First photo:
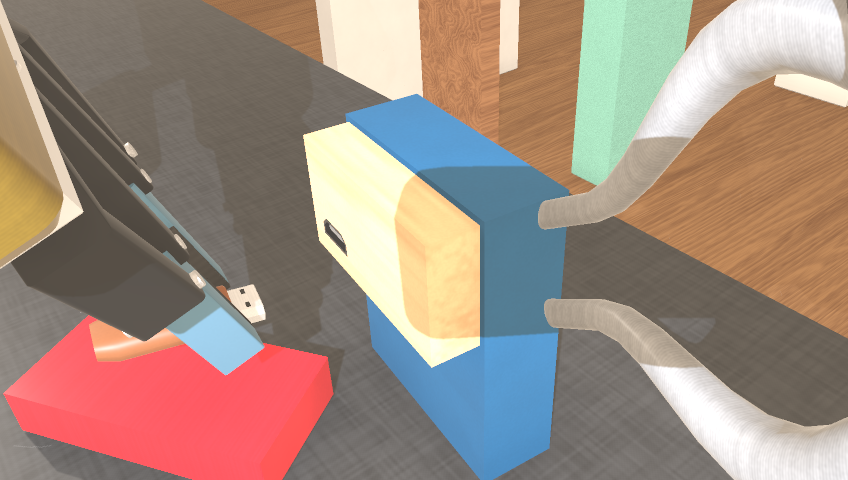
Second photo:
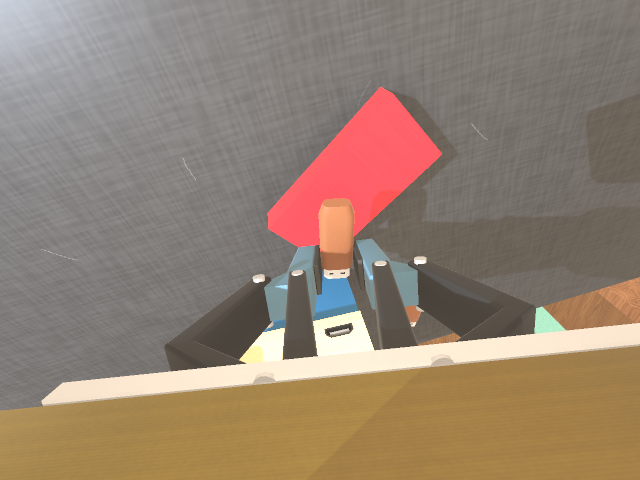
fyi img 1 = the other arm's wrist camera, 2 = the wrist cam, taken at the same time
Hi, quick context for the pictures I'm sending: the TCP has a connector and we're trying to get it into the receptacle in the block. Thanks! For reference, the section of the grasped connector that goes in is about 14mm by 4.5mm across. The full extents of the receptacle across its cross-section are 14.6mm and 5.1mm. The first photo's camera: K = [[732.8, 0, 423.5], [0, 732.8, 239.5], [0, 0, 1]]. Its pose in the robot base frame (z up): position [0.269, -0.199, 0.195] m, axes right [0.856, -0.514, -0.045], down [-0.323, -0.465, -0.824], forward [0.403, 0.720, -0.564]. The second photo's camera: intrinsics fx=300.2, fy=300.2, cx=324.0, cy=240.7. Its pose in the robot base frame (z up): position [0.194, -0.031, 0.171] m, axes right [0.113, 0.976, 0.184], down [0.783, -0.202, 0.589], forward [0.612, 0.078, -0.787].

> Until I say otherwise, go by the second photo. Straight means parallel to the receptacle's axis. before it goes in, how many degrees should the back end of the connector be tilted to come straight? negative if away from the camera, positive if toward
-4°
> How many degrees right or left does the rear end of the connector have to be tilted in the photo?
5° left.
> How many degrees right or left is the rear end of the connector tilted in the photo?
5° right.
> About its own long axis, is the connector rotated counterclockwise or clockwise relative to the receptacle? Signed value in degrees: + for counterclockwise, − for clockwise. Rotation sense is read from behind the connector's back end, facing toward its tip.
-8
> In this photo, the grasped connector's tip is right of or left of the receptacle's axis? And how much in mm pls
3 mm right
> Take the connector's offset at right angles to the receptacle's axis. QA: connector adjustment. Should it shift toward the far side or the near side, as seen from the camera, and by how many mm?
Near side, 17 mm
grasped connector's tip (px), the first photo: (258, 299)
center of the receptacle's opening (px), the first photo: (334, 235)
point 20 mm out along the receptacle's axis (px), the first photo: (274, 256)
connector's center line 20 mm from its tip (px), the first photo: (194, 316)
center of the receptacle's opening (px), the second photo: (339, 330)
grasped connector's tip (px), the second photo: (336, 275)
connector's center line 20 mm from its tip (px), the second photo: (336, 249)
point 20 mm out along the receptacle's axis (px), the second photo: (336, 307)
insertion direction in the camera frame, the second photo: [0.11, 0.78, 0.61]
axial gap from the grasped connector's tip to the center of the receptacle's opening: 26 mm
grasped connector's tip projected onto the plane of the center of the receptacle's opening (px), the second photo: (340, 306)
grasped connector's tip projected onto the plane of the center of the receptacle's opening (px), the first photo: (334, 271)
